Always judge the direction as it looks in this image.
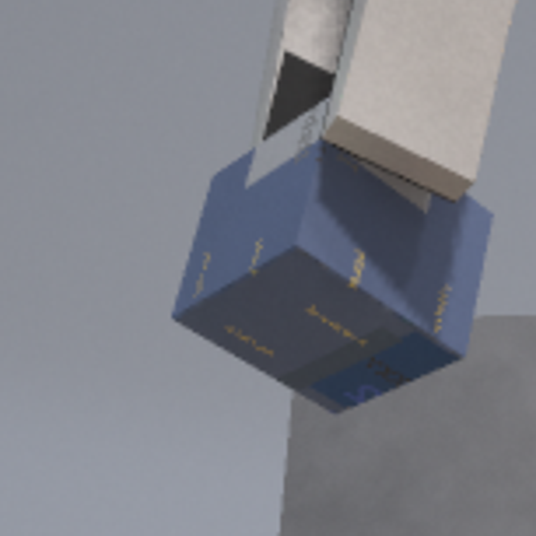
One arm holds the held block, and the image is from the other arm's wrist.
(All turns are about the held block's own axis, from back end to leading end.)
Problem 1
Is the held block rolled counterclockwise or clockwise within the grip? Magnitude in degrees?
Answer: Clockwise, 15°
